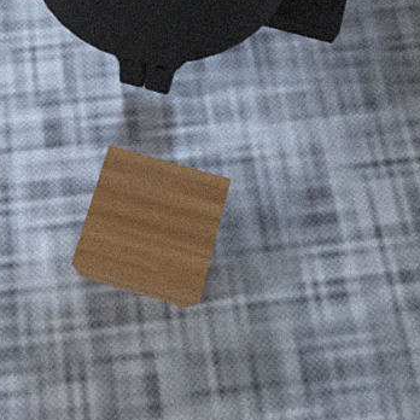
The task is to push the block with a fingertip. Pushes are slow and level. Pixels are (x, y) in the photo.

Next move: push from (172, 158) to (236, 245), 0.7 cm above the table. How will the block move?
It slides, and turns clockwise by about 30° (seen from above).

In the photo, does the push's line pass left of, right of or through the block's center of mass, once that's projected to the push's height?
Right of it

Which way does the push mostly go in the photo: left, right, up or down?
down
